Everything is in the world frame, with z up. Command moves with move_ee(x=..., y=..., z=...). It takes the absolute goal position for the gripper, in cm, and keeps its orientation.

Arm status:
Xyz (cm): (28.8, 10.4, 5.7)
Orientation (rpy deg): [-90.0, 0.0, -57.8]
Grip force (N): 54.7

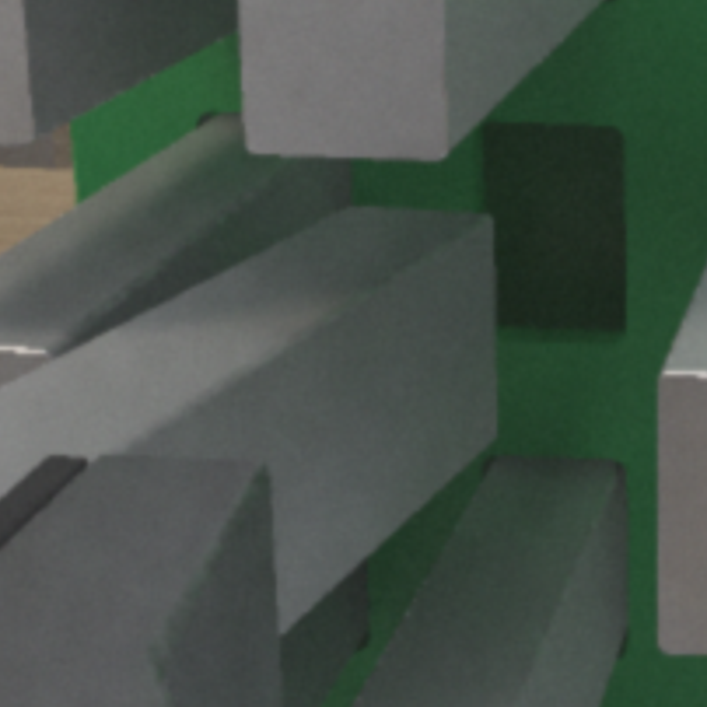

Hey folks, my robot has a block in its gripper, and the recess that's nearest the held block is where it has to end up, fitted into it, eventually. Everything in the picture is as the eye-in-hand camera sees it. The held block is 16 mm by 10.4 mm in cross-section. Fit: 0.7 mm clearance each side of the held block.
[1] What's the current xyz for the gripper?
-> (28.8, 10.4, 5.7)
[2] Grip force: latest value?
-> 54.7 N
